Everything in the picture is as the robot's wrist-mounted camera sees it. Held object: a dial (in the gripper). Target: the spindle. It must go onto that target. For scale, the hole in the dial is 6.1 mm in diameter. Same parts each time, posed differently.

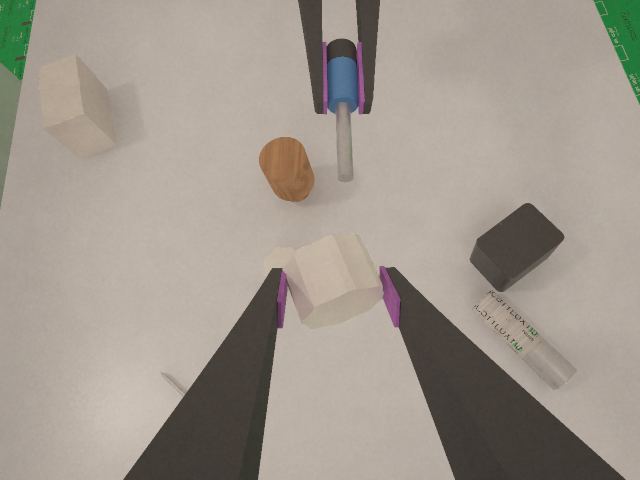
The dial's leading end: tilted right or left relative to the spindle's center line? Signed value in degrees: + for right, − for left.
-20

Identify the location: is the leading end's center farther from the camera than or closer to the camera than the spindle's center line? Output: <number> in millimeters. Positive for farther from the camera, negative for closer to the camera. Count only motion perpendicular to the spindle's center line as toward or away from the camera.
-8.1

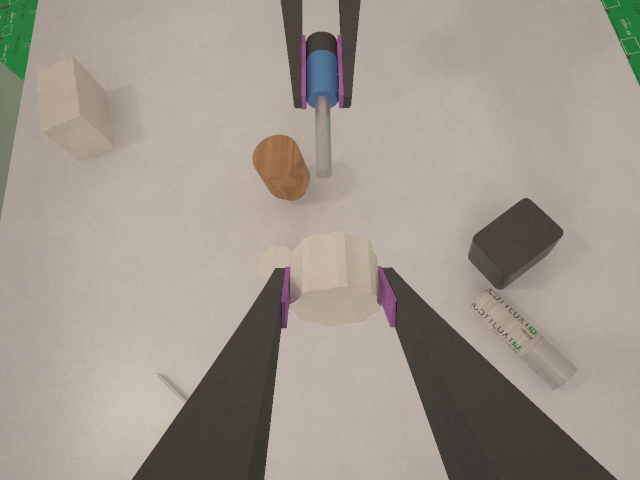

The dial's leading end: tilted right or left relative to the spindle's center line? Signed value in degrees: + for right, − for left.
-1

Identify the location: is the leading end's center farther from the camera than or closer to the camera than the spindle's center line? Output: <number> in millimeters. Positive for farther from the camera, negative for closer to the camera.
-2.8

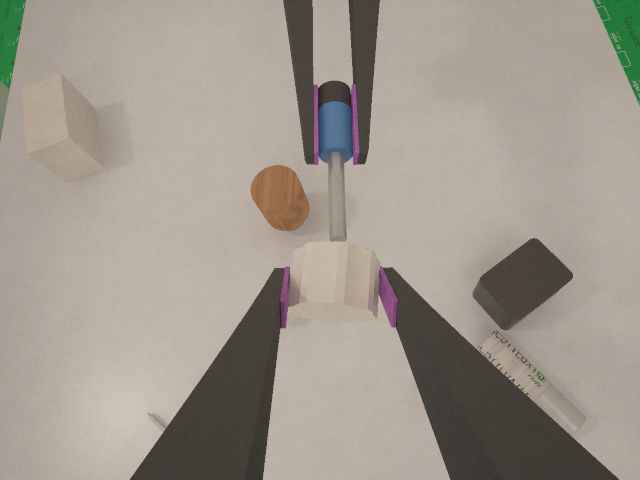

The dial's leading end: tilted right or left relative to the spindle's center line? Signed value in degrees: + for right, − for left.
6

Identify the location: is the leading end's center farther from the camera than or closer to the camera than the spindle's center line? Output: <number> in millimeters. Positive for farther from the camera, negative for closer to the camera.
-1.7

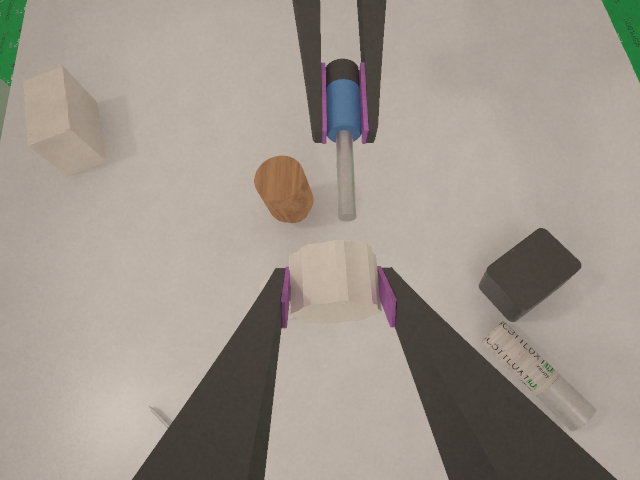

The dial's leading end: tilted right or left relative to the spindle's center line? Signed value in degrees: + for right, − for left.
-2

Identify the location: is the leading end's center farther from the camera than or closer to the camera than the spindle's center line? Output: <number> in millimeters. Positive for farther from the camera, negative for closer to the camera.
4.1

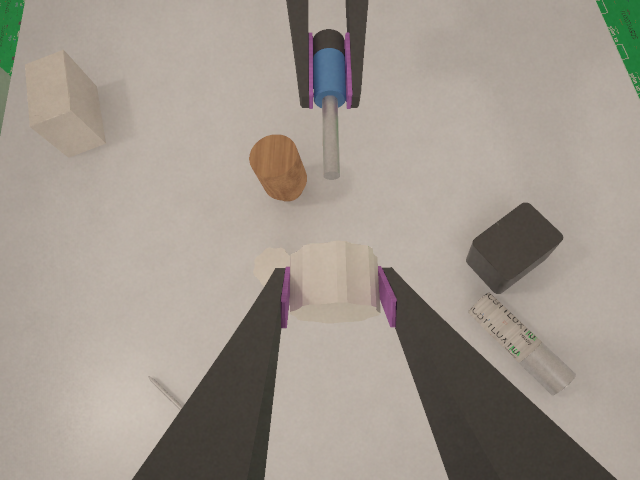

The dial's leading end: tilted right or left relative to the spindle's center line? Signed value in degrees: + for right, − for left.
0

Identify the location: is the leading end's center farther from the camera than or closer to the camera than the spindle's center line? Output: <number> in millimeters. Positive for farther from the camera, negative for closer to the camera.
0.0
